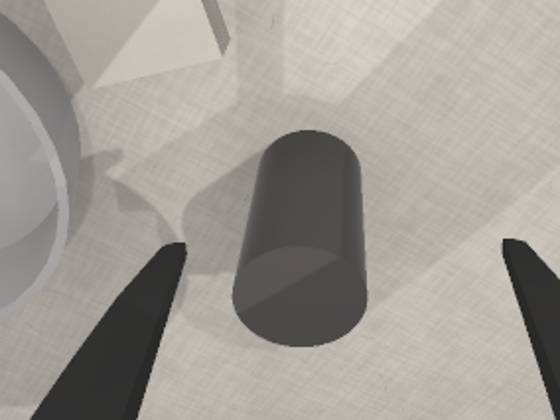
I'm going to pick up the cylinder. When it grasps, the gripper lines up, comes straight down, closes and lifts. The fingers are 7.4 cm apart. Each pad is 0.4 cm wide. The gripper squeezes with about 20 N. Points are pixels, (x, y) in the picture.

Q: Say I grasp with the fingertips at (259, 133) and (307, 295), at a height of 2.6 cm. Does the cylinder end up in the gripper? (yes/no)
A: yes
